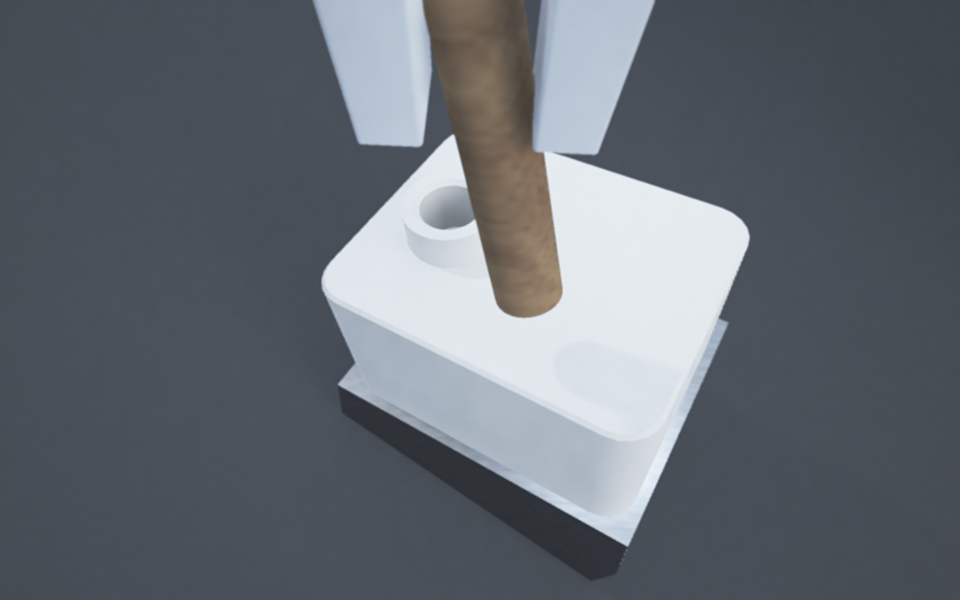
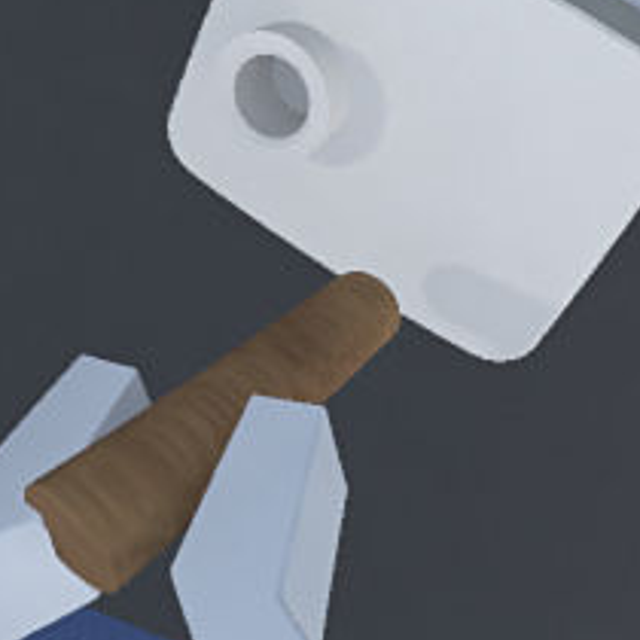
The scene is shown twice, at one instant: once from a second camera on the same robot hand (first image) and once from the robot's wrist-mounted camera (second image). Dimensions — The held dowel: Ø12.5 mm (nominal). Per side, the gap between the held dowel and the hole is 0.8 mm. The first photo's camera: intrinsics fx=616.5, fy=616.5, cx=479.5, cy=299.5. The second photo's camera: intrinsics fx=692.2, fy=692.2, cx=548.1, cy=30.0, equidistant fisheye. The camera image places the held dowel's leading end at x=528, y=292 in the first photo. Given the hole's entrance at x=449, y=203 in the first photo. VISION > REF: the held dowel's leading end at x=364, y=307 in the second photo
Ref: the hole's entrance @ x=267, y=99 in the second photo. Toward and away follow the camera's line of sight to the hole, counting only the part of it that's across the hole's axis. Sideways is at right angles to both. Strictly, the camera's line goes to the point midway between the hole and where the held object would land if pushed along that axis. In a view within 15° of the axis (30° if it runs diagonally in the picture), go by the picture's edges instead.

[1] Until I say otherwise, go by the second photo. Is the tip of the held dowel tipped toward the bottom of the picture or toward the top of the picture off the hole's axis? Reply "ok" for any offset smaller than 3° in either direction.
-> Down
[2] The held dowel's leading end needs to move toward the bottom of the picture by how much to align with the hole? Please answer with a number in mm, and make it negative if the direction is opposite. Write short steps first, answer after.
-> Tip at x=364, y=307, hole at x=267, y=99
Gap along the axis ≈ 7.2 mm
Pushed straight in, it lands at x=379, y=284
Its miss has a component of 212.8 px toward the bottom of the picture
Scale that way ≈ 6.22 px/mm
Offset = 212.8 / 6.22 = 34.2 mm
Final answer: -34.2
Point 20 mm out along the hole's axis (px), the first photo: x=437, y=130
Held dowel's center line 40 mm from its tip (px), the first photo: x=488, y=86
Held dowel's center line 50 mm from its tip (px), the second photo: x=149, y=479
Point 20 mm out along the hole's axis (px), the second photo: x=198, y=138
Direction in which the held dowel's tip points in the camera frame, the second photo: [0.23, -0.04, 0.97]
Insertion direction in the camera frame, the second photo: [0.11, -0.18, 0.98]
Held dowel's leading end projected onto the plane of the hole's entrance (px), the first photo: x=529, y=316
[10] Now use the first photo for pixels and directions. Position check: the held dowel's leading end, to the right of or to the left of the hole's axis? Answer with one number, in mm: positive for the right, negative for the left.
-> 14.0
